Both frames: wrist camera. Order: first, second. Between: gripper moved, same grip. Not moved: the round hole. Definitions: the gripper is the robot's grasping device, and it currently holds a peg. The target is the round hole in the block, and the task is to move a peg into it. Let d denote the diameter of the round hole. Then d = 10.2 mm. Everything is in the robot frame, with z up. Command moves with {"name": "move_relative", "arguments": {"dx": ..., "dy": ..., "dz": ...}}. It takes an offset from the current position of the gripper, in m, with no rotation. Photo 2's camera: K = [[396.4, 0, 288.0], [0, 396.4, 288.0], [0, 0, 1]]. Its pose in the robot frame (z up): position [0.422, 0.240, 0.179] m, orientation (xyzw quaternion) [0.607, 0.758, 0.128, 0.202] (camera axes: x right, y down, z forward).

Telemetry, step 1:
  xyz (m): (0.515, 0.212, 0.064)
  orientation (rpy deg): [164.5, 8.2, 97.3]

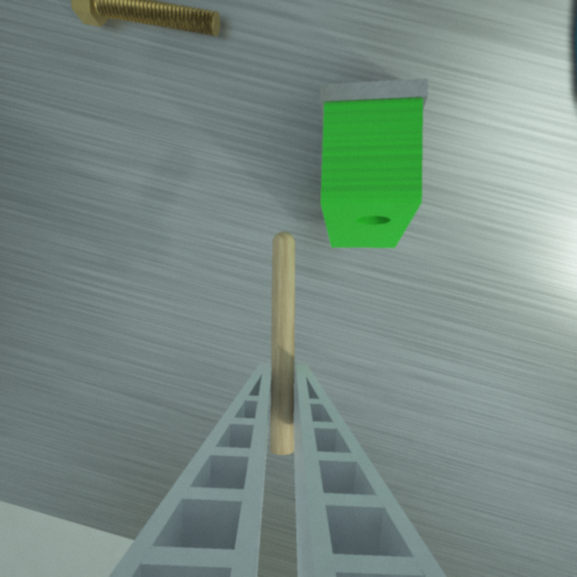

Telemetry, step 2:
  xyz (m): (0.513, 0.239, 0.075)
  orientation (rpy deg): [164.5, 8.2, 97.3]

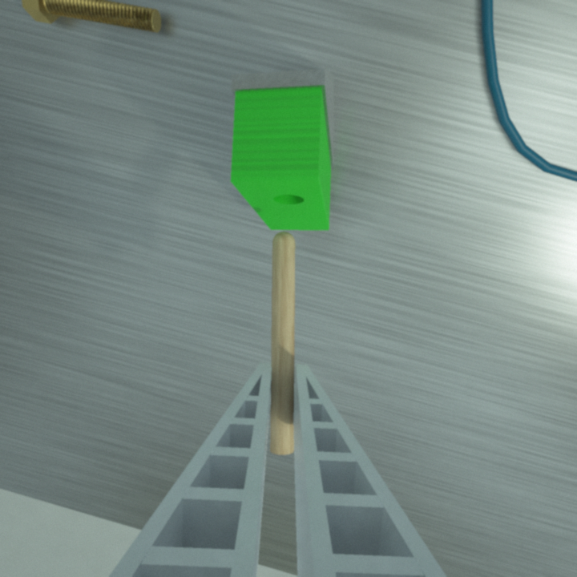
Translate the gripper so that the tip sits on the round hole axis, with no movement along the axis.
{"name": "move_relative", "arguments": {"dx": -0.002, "dy": 0.001, "dz": 0.003}}

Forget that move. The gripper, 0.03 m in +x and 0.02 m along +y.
{"name": "move_relative", "arguments": {"dx": 0.030, "dy": 0.020, "dz": 0.000}}
